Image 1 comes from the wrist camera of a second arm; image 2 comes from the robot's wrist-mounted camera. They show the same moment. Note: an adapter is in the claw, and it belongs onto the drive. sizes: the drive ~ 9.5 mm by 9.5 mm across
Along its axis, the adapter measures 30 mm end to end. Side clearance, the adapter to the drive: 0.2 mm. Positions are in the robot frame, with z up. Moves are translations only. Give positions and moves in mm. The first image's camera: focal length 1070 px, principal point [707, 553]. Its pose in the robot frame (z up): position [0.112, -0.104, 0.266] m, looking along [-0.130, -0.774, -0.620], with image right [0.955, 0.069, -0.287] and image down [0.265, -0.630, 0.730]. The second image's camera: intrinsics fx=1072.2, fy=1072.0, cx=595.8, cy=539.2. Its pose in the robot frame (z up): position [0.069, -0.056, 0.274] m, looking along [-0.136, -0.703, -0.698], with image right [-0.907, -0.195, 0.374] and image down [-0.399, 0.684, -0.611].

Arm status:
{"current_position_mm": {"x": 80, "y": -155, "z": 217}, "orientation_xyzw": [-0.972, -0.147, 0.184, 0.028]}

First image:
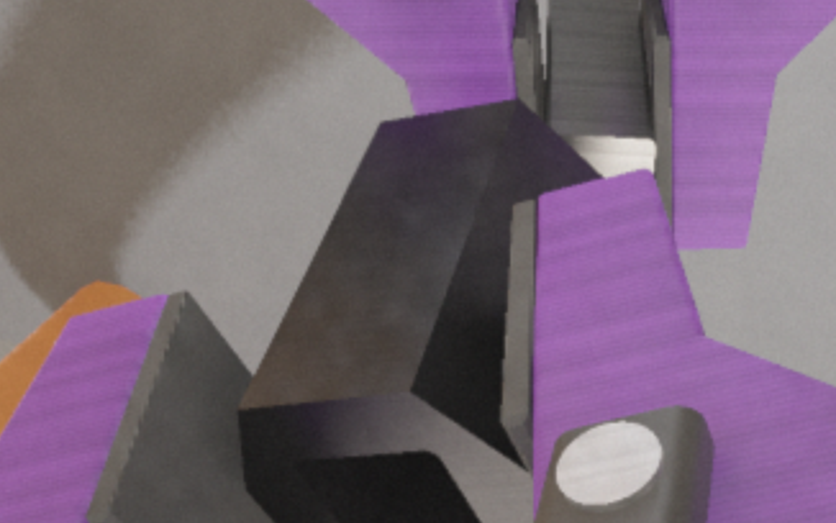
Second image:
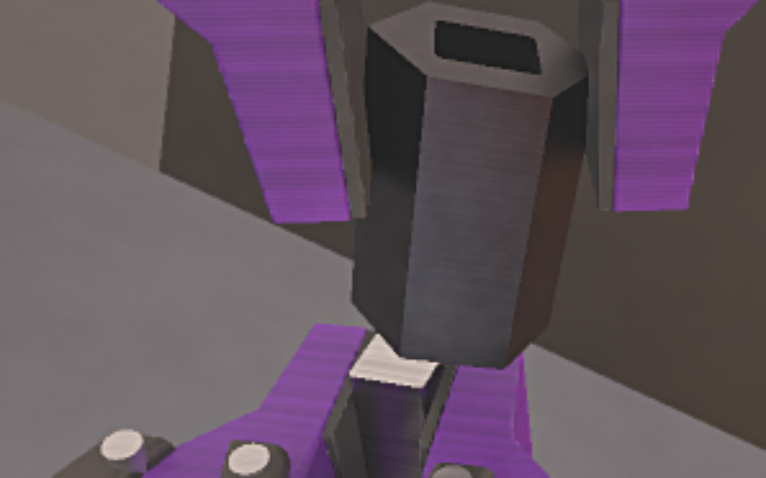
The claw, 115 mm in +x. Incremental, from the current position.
{"x": 115, "y": 0, "z": 0}
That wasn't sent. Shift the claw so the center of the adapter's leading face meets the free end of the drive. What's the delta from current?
{"x": 4, "y": -3, "z": -11}
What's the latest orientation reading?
[-0.972, -0.147, 0.184, 0.028]
